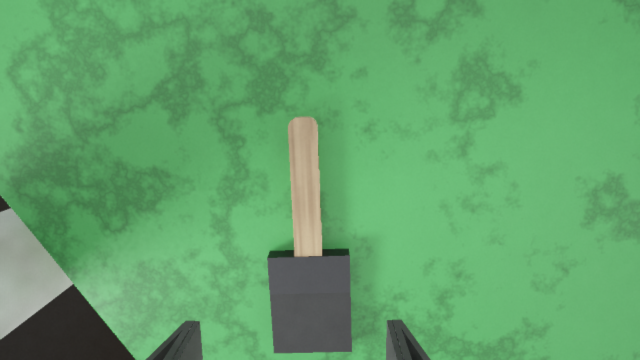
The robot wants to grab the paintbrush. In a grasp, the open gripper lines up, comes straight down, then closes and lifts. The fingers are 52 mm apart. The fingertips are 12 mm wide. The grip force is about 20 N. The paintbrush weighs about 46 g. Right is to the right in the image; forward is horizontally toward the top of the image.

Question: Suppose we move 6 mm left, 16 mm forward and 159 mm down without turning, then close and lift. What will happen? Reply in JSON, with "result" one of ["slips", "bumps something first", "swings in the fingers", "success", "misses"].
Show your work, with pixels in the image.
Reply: Open fingertips: (262, 175) and (343, 174)
Their height above the table: 6 mm
Way in: clear.
The fingers overlap it by 6 mm from their tips.
Width at the pads: 17 mm
Once gripped, the pads press on it head-on.
Weight: about 46 g
Center of mass: (309, 263), 61 mm horizontally from the middle of where it's gripped
The pads can hold that.
Answer: {"result": "success"}
